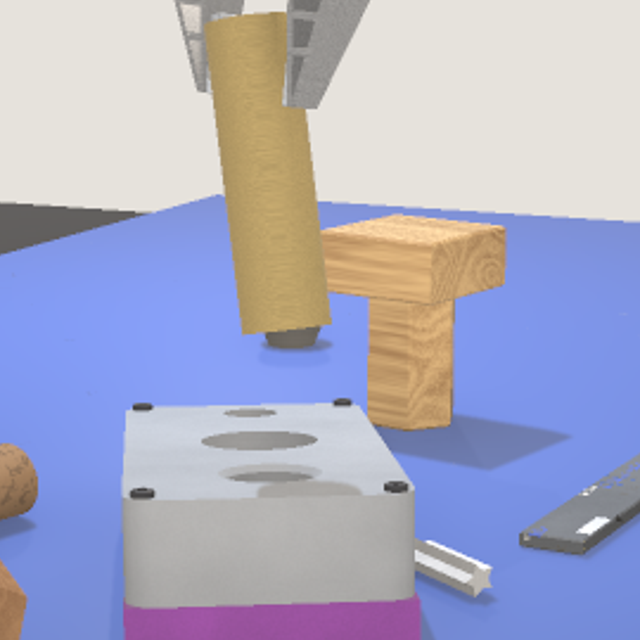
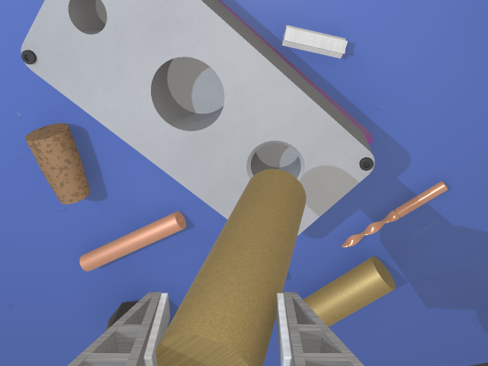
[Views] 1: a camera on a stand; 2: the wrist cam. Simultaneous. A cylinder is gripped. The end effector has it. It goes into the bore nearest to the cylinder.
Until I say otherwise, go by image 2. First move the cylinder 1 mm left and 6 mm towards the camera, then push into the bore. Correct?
Not yet. That move goes the wrong way. Swing the cylinder's back end 8.5° right, pivoting on its tip. Move the cylinder 1 mm left and 6 mm away from the camera. Then guide it straight in.
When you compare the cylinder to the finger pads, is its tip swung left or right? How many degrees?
Right, 15.1°
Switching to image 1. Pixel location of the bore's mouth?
(270, 472)
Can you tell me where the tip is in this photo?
(287, 329)
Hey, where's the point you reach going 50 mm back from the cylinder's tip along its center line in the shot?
(265, 149)
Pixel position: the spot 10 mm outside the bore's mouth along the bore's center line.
(269, 437)
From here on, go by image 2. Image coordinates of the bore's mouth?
(275, 168)
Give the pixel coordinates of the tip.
(275, 196)
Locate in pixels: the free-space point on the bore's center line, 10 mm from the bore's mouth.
(274, 176)
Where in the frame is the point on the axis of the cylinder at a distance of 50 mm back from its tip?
(243, 275)
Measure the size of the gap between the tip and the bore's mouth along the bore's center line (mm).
40 mm
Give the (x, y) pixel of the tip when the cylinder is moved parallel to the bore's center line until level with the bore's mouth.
(279, 157)
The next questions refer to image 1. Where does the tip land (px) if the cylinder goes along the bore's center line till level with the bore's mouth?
(289, 470)
